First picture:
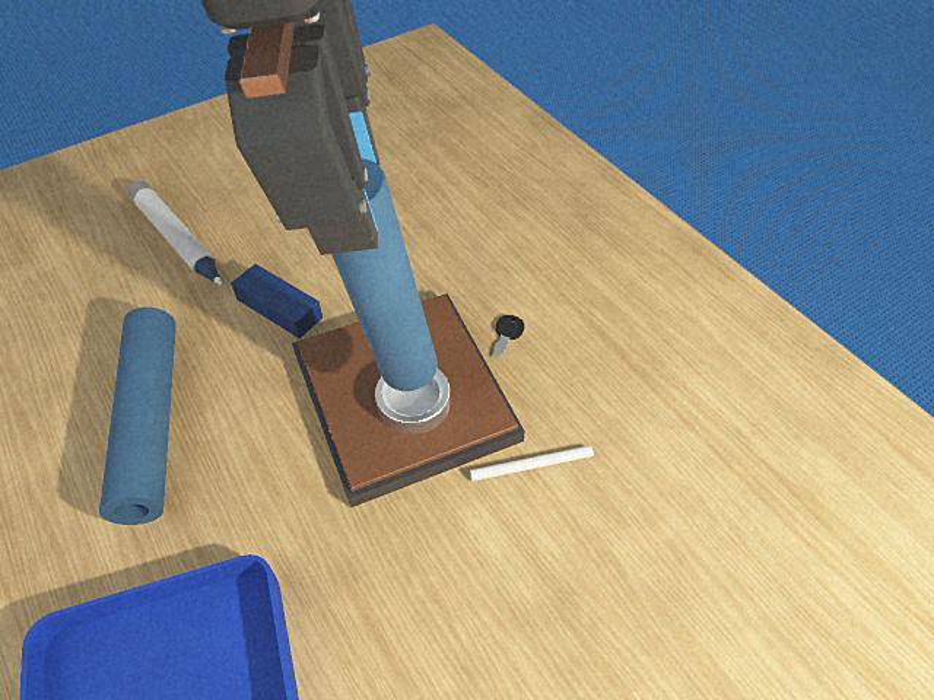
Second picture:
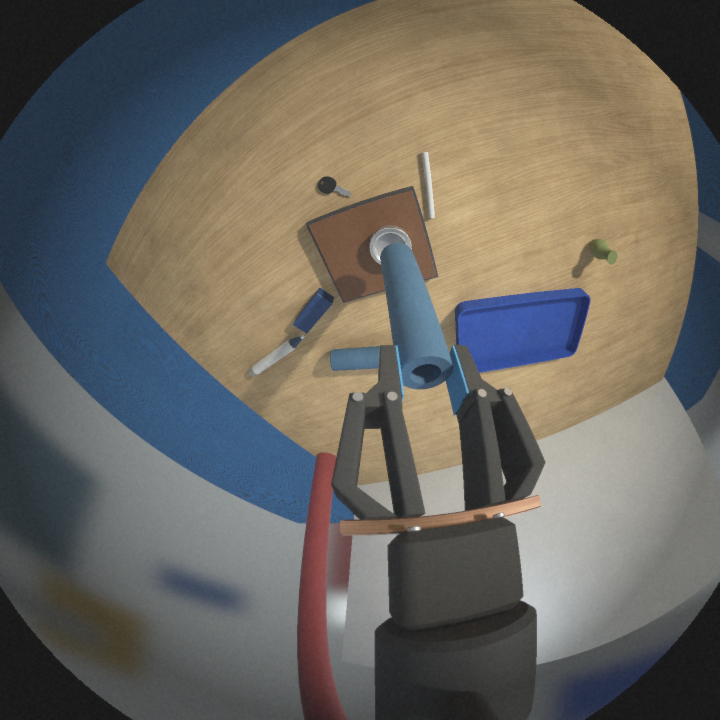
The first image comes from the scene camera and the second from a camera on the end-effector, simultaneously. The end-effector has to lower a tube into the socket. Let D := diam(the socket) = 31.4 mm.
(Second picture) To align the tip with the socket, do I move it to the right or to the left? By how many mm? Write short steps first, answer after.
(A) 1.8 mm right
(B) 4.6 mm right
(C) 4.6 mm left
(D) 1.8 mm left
Tip at (396,257), socket at (390,248)
Gap along the axis ≈ 29.4 mm
Pushed straight in, it lands at (395,248)
Its miss has a component of 4.5 px to the right
Scale that way ≈ 0.98 px/mm
Offset = 4.5 / 0.98 = 4.6 mm
Answer: C

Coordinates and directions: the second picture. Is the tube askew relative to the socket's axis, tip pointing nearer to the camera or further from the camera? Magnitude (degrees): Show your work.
If it were straight, the tube would be seen about 20° from end-on
It's seen about 28° from end-on
Its rear end leans 28 - 20 = 8° further from the camera, so its tip points nearer to the camera
Answer: 8° nearer
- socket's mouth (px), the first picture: (412,390)
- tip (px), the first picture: (409,366)
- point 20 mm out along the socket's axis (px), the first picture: (410,370)
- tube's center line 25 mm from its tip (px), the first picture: (400,341)
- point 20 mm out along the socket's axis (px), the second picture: (391,254)
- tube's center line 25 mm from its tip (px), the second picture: (400,270)
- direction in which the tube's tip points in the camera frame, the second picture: [-0.01, -0.76, 0.65]
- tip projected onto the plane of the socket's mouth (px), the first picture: (412,397)

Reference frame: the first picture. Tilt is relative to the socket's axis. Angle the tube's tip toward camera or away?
toward

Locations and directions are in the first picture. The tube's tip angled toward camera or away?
away
